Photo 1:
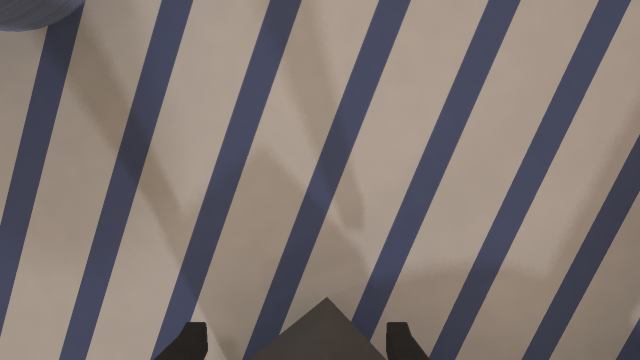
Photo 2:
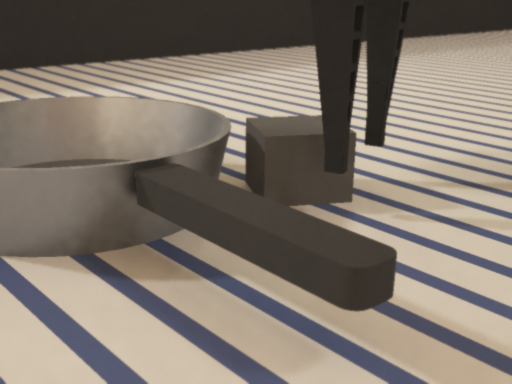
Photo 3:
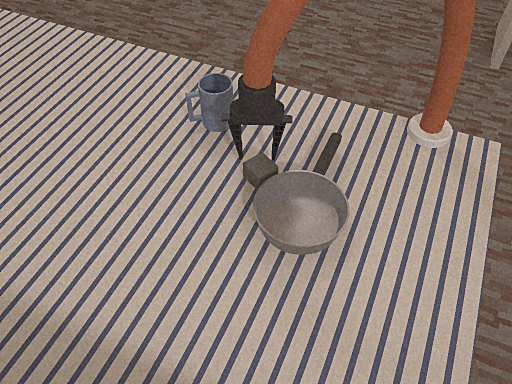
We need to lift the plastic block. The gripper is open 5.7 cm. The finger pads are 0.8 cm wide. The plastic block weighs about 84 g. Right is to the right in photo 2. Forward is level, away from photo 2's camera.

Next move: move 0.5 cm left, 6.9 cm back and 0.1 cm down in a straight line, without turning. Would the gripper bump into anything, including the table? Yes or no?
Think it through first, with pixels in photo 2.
Path of the gripper's tip: [356, 157] to [367, 200]
Height above the table: 2.3 cm to 2.2 cm
Nothing is in the way.
Answer: No
